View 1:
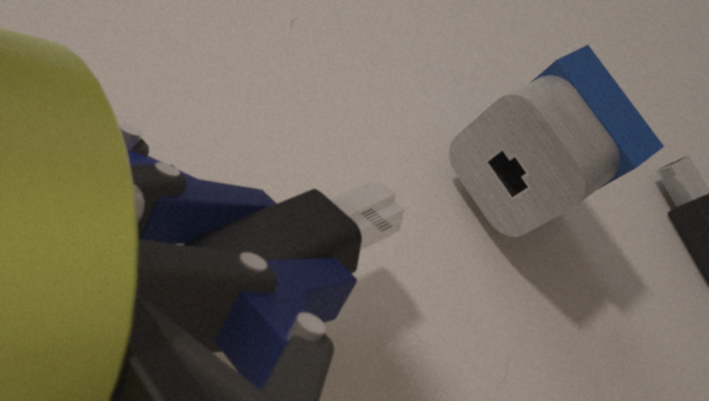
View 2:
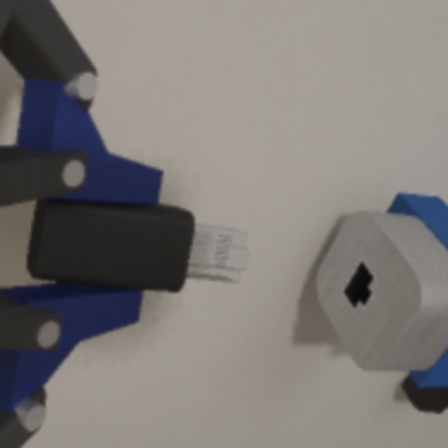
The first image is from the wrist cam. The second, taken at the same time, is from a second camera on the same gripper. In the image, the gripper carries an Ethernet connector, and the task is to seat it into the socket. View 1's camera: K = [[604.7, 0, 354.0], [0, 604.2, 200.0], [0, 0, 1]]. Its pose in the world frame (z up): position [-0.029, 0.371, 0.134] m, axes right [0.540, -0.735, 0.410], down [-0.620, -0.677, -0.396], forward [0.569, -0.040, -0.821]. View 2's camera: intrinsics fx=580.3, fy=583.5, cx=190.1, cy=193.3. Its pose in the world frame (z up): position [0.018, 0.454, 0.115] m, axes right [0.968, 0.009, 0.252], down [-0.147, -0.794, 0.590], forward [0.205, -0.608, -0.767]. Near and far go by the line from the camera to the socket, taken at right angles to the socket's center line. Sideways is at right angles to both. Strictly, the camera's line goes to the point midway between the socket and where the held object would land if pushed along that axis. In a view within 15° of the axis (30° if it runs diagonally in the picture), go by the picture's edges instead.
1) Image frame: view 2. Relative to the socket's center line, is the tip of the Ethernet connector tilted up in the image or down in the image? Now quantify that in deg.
2.7 deg down

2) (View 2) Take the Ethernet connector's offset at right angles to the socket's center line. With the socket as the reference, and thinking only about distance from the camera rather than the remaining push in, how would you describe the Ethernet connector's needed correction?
Further from the camera

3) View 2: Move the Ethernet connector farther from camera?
Yes

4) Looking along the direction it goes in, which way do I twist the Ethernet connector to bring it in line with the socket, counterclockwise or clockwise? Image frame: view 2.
Twist it 29.6° clockwise.

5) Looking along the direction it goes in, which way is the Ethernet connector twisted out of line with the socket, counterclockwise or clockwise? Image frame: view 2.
It's twisted 29.6° counterclockwise out of line.

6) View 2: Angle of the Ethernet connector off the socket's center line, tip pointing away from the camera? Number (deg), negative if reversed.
2.5

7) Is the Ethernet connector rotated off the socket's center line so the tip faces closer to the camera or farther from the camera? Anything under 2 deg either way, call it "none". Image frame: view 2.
farther

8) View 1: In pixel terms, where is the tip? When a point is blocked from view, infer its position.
[385, 205]

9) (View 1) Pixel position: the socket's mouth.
[507, 174]

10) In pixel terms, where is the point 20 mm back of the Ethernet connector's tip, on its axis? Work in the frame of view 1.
[316, 238]

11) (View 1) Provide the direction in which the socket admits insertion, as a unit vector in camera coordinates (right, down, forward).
[0.73, -0.39, 0.56]

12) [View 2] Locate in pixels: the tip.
[237, 255]

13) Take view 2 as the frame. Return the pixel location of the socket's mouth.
[358, 285]

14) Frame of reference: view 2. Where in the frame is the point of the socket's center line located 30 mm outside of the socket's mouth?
[260, 281]

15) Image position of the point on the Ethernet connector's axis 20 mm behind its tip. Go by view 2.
[158, 246]

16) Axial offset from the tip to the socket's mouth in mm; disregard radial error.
40.1 mm

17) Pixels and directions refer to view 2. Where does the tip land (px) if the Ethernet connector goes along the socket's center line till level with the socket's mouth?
[374, 263]

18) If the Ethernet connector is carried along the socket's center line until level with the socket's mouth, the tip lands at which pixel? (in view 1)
[490, 146]
